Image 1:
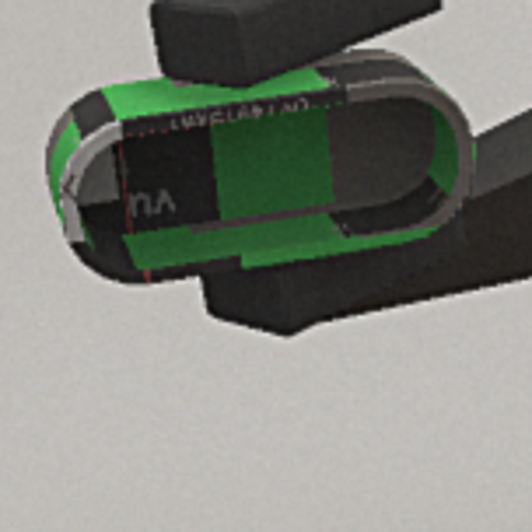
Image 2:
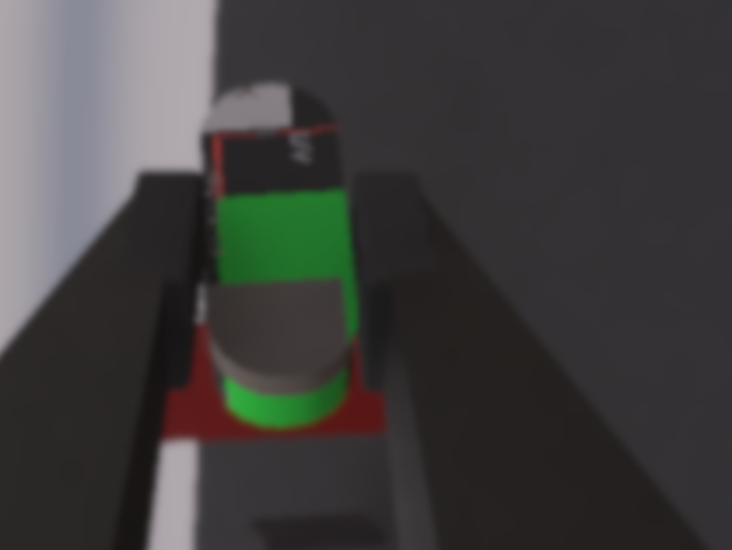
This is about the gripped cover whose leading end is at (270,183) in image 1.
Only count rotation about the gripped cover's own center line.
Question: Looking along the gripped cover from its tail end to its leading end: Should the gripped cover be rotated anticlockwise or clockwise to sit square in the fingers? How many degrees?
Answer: clockwise, 4°
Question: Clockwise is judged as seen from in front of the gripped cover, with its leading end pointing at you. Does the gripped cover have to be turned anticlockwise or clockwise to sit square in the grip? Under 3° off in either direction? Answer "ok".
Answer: anticlockwise
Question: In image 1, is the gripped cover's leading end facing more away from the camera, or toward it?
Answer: toward
